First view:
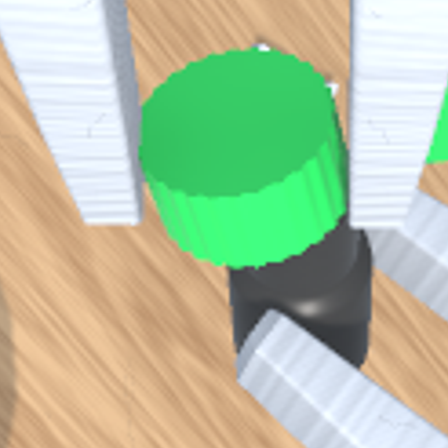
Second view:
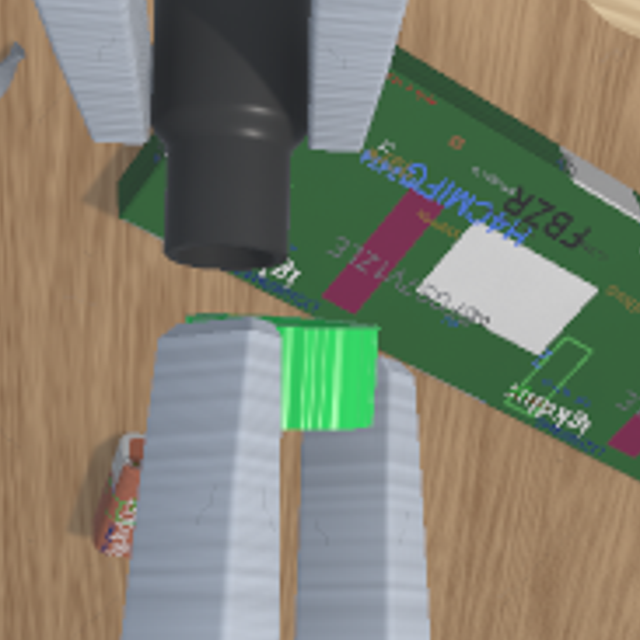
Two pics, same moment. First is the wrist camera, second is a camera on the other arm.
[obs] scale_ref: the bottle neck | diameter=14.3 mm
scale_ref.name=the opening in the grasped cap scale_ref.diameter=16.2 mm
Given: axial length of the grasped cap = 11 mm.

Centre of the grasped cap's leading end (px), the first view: (256, 191)
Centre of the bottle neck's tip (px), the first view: (297, 189)
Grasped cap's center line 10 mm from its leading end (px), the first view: (236, 129)
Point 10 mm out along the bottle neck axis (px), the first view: (296, 140)
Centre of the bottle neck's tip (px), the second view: (226, 257)
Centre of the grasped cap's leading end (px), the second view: (282, 321)
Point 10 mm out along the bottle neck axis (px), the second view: (223, 343)
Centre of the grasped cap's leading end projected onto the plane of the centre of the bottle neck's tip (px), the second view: (283, 261)
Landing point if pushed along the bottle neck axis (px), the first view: (258, 225)
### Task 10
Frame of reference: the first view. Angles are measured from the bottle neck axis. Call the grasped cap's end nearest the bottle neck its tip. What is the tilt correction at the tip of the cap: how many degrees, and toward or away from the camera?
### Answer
10° away from the camera
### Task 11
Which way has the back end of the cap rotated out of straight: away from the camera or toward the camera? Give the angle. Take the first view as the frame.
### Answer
Away from the camera, 10°
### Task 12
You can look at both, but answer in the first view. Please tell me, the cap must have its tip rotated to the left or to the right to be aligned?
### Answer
To the left.
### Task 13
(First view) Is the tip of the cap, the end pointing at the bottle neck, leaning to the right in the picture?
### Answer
Yes
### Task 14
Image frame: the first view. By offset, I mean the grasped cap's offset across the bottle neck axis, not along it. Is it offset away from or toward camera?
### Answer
Toward
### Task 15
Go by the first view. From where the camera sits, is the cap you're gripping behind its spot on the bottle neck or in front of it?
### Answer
In front
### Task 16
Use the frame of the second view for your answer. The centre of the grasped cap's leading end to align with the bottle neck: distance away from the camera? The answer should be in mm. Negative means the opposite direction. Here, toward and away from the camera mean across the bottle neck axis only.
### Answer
-0.8
